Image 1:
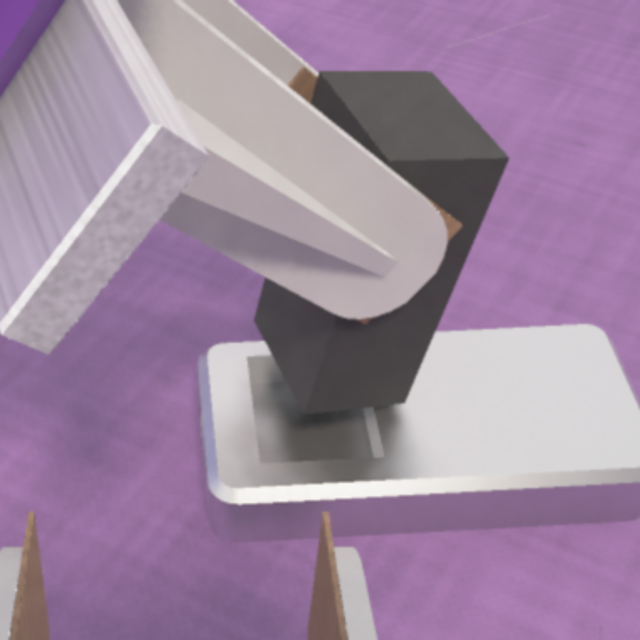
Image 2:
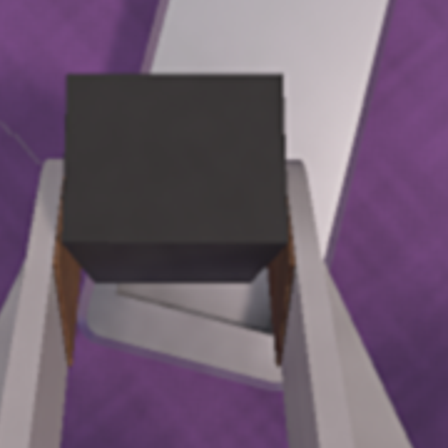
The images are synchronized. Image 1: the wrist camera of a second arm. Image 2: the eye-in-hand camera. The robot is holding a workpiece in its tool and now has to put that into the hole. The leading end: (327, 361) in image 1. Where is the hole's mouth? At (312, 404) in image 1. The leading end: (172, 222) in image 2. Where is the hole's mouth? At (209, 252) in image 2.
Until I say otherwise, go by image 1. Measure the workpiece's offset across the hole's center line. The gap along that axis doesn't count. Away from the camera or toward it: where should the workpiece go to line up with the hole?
Toward it

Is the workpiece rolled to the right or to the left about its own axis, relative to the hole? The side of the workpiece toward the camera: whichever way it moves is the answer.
right

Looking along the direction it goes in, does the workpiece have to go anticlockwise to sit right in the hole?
No

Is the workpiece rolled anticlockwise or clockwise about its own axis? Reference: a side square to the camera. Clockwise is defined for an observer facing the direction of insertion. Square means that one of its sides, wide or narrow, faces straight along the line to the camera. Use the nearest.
anticlockwise

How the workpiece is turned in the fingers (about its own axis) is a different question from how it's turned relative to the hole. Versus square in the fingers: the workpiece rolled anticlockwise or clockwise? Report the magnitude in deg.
0°

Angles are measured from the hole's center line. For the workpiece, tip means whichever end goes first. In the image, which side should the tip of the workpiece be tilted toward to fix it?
Right

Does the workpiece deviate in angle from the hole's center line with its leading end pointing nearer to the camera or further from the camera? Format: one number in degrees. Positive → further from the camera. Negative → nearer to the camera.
-4

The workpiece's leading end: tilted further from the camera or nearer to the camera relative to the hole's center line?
nearer
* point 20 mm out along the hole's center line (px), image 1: (320, 321)
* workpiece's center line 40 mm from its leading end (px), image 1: (392, 169)
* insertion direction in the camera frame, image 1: [0.03, 0.63, 0.77]
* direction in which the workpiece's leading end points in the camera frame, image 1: [-0.16, 0.66, 0.73]
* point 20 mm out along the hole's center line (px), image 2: (214, 261)
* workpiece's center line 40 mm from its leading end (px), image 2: (174, 173)
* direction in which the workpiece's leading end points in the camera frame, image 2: [-0.01, 0.26, 0.97]
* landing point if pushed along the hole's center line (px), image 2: (172, 221)
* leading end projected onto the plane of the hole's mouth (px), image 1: (325, 375)
